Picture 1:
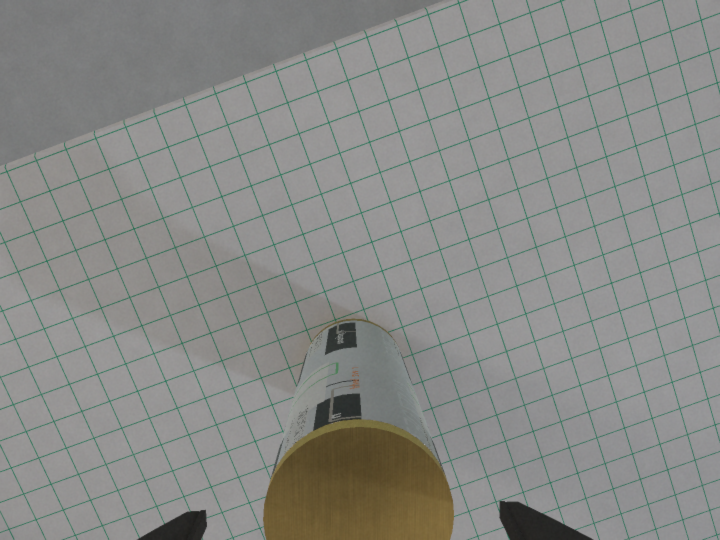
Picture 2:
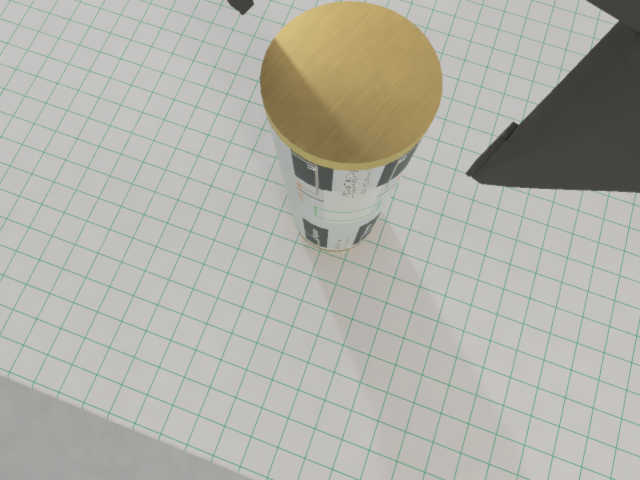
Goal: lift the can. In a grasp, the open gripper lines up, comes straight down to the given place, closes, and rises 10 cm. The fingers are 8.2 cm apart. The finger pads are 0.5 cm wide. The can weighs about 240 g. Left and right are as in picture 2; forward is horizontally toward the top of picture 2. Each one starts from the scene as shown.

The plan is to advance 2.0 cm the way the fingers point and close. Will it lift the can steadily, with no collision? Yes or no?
Yes

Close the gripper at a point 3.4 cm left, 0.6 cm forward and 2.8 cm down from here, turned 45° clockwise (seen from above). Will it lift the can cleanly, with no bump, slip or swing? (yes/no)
no

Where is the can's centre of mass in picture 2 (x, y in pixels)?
(339, 169)

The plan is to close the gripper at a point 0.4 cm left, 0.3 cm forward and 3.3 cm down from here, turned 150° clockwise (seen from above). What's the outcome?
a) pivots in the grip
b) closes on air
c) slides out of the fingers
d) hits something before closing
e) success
e

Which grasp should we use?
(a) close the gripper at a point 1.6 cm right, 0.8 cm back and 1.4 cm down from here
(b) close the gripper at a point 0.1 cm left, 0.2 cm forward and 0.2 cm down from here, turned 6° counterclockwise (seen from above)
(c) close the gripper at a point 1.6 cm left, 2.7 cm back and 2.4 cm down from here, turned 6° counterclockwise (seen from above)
(b)

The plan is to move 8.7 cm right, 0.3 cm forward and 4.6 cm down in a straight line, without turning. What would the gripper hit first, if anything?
The can
